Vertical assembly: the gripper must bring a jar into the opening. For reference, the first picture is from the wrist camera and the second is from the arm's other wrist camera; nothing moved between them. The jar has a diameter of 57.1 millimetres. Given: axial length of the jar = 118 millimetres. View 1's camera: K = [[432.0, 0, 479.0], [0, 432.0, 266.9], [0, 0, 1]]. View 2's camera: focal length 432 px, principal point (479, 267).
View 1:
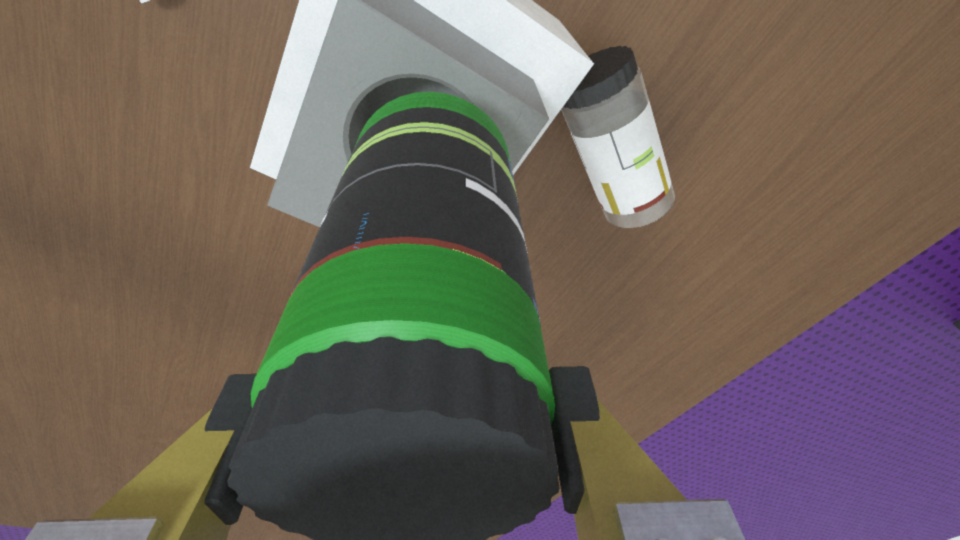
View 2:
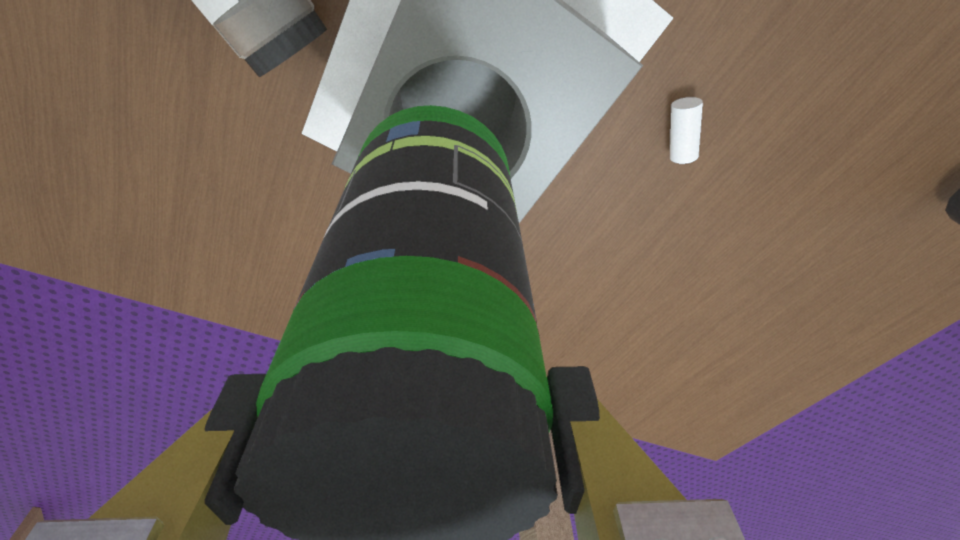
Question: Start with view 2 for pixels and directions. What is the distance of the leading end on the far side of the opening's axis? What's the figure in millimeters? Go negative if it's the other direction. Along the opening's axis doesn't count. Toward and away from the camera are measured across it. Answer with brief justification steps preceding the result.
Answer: View 2: leading end at (434, 178), opening at (457, 135)
View 1: leading end at (433, 167), opening at (417, 149)
Let g be the gap along the axis, d the offset away from view 2's camera, and s the offset to the right in view 2
s ≈ -8.2 mm
In view 2 it looks 16.0 mm out along the axis: 0.38 g + 0.92 d + 0.05 s = 16.0
In view 1 it looks 5.0 mm out along the axis: 0.44 g - 0.89 d + 0.13 s = 5.0
Solving: g = 27.2 mm, d = 6.6 mm
Answer: 6.6
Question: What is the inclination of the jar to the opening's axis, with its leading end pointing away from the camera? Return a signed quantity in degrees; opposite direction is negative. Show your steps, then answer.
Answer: Leading end at (434, 178)
50 mm back along its center line: (426, 259)
If it were straight, that would be at (426, 259)
The difference has a component of 0.0 px closer to the camera
At about 2.65 px/mm, that's 0.0 / 2.65 = 0.0 mm
Its rear end leans asin(0.0 / 50) = 0° that way
Answer: 0
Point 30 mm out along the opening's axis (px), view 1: (411, 184)
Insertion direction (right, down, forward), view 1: [-0.03, -0.65, 0.76]
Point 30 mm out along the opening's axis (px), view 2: (457, 168)
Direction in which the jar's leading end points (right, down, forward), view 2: [-0.03, -0.64, 0.77]
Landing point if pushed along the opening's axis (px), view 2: (437, 148)
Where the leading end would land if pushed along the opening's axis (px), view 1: (437, 137)
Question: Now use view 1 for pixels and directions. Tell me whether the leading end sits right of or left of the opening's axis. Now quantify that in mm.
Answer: Right, 7.5 mm
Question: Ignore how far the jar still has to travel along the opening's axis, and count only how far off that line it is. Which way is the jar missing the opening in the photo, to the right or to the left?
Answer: It's missing it to the right.
